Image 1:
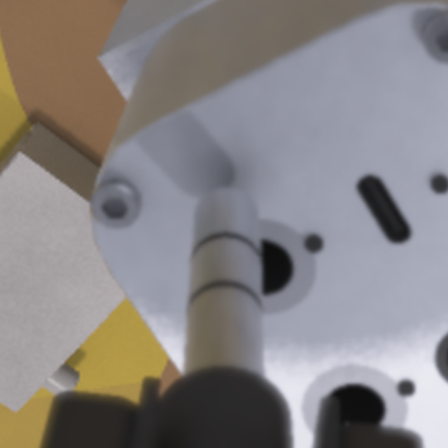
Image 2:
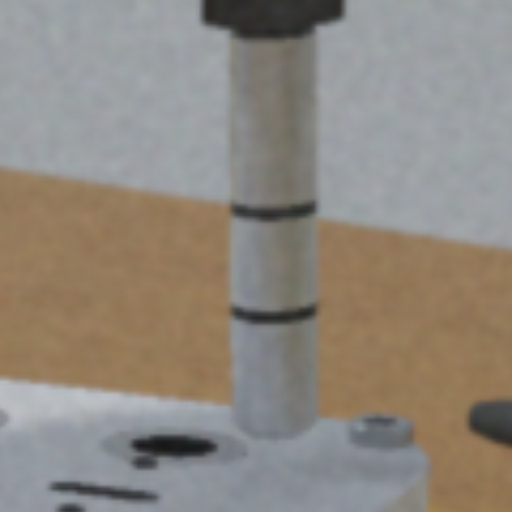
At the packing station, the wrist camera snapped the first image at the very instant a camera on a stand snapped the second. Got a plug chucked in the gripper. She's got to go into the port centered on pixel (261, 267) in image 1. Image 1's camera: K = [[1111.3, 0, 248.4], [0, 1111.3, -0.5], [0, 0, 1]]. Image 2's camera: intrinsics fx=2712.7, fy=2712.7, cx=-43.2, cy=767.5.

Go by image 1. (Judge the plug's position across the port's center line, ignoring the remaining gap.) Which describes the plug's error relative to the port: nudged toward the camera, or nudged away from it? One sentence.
It's nudged toward the camera.

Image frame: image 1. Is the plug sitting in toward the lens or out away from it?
in

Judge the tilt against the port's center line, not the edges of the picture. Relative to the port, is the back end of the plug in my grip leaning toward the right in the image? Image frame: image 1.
Yes

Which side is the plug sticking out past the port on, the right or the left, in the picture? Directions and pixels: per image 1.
left

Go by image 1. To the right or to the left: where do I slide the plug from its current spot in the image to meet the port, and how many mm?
To the right, 4 mm

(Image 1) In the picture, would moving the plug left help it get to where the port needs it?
No
